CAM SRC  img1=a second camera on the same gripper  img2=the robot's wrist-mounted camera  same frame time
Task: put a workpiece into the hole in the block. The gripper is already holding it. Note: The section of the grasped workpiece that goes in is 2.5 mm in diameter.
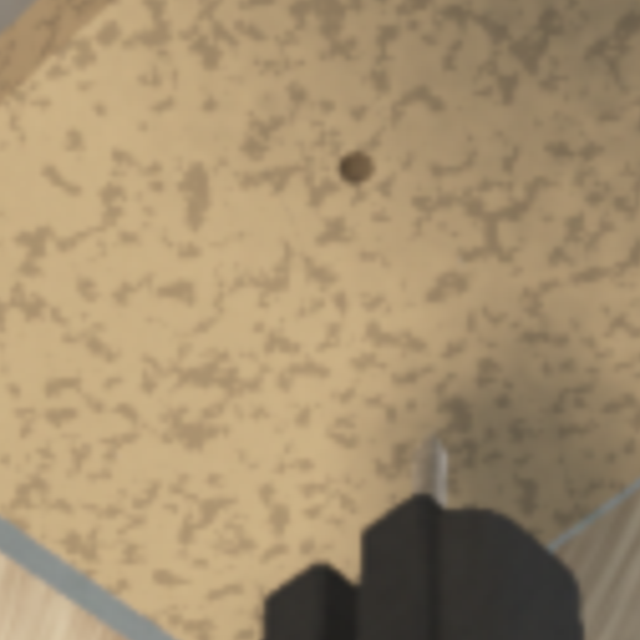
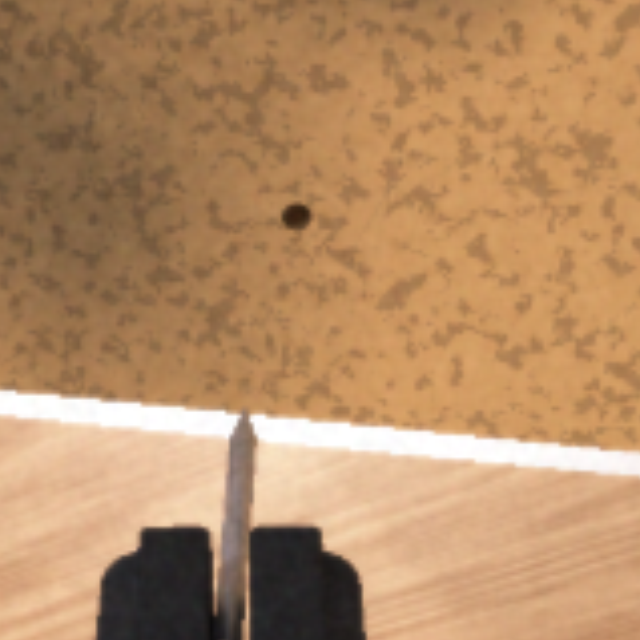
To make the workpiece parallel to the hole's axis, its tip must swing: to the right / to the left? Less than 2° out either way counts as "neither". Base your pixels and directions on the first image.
left
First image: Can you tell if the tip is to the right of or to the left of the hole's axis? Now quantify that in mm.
right, 1 mm
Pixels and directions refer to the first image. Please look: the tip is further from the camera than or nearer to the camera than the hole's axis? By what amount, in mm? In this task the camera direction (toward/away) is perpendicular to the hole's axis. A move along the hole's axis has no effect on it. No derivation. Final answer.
0 mm
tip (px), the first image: (431, 432)
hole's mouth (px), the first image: (356, 168)
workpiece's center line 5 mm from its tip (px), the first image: (429, 466)
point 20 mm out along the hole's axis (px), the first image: (385, 283)
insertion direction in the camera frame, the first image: [-0.17, -0.64, 0.75]
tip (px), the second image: (245, 407)
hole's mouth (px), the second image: (296, 217)
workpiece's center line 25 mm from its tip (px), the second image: (229, 612)
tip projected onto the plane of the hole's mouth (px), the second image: (292, 215)
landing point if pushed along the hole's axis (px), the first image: (362, 165)
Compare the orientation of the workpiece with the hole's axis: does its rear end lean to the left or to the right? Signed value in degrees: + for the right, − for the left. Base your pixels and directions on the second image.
+6
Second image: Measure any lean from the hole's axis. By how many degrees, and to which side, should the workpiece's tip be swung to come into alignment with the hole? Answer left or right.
6 degrees, right
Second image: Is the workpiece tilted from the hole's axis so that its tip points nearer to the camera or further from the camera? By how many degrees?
nearer, 10°
